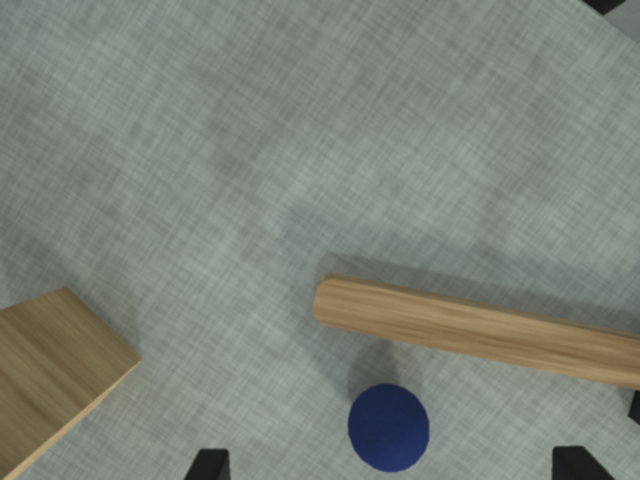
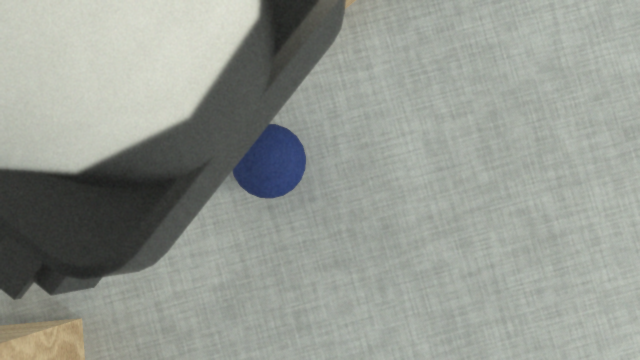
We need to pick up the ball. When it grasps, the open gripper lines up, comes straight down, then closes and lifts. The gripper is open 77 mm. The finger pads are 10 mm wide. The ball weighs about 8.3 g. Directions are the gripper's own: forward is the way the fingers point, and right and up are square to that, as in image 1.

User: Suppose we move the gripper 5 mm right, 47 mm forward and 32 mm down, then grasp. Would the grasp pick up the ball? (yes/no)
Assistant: no

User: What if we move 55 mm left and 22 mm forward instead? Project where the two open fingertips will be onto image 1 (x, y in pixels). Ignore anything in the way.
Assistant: [67, 426] and [322, 424]

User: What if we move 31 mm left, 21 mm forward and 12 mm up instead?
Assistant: [143, 386] and [406, 382]

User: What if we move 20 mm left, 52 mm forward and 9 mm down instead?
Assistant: [214, 403] and [424, 400]

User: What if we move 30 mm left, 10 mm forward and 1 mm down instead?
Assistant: [129, 452] and [414, 450]

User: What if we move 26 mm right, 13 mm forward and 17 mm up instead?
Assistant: [333, 381] and [627, 377]
